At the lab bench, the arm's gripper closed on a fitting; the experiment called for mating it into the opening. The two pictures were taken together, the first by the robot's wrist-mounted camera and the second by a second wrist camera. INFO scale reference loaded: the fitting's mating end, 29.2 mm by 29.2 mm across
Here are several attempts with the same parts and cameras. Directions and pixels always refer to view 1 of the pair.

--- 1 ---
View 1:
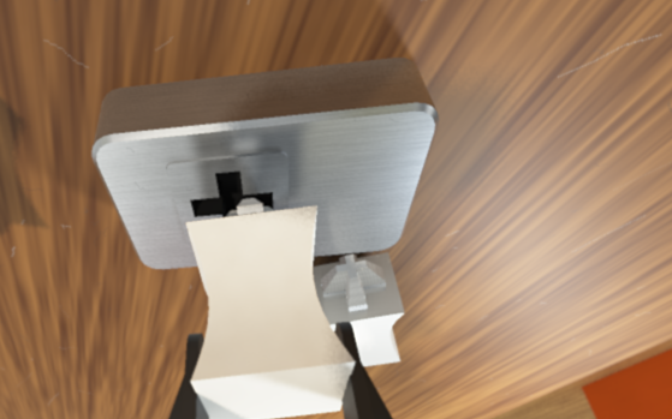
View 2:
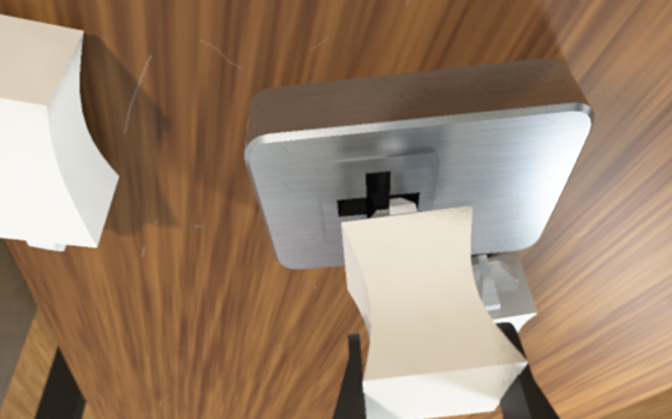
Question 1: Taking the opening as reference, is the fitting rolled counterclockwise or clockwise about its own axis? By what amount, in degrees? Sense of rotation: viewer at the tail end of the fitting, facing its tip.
0°
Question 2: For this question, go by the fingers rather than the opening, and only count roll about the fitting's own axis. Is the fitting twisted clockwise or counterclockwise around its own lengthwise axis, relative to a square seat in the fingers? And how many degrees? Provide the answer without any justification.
0°
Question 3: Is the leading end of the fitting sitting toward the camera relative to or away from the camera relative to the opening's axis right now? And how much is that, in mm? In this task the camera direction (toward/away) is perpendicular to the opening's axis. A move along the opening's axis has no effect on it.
Away, 2 mm
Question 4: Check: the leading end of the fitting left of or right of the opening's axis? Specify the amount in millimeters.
Right, 6 mm
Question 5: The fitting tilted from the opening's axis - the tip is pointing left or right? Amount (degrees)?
Left, 3°
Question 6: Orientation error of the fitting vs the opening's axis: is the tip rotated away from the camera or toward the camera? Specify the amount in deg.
Toward, 1°

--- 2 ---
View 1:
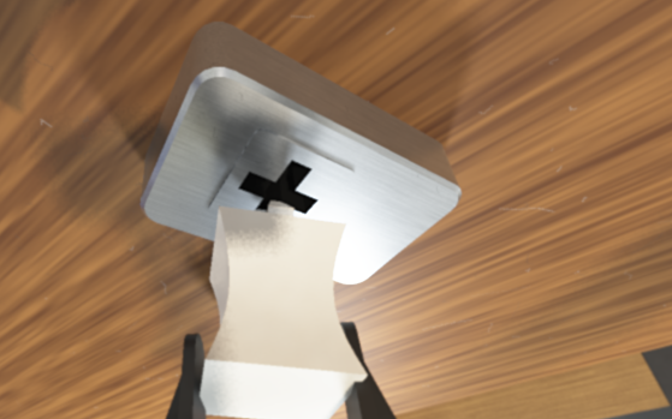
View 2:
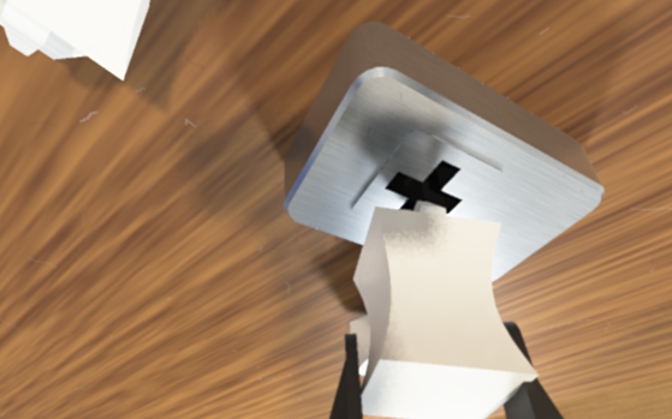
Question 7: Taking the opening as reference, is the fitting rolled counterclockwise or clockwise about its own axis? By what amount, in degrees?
Counterclockwise, 20°
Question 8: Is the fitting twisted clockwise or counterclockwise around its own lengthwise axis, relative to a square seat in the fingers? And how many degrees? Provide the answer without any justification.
Clockwise, 13°
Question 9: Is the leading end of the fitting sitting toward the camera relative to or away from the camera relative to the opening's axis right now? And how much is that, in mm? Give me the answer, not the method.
Away, 5 mm
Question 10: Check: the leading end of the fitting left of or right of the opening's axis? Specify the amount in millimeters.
Left, 3 mm
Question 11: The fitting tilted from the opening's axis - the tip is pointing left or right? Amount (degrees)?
Right, 4°
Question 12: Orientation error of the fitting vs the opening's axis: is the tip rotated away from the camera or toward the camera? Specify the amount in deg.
Away, 3°

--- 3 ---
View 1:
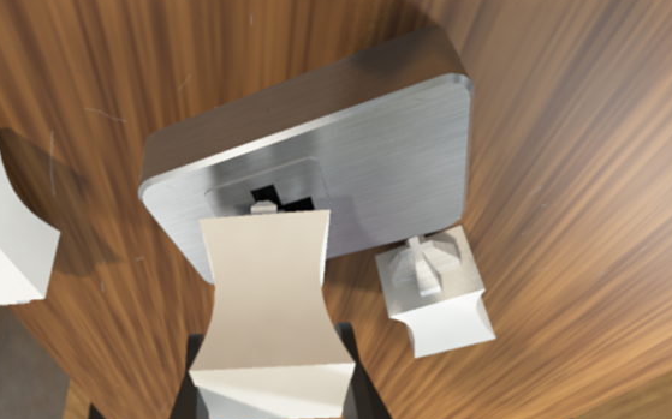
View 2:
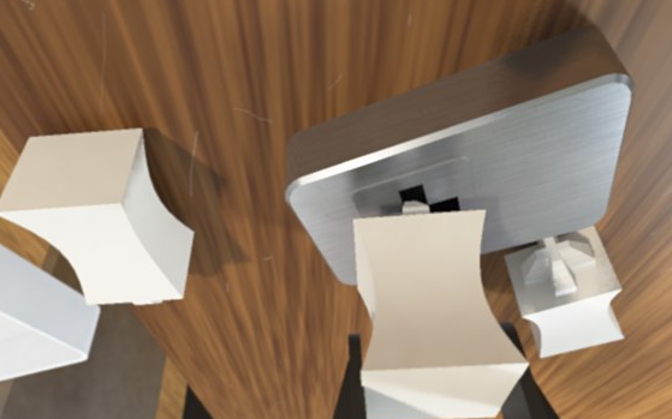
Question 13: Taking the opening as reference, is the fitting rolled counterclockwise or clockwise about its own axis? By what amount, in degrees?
Clockwise, 16°
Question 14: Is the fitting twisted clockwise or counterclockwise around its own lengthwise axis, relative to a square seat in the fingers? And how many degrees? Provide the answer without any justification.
0°
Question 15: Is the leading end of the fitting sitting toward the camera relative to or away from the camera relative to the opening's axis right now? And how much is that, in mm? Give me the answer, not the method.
Toward, 1 mm
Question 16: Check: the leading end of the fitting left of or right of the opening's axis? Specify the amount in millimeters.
Left, 4 mm
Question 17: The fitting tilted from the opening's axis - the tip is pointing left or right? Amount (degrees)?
Right, 1°
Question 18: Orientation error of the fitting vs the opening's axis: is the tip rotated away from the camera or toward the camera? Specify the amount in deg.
Away, 3°
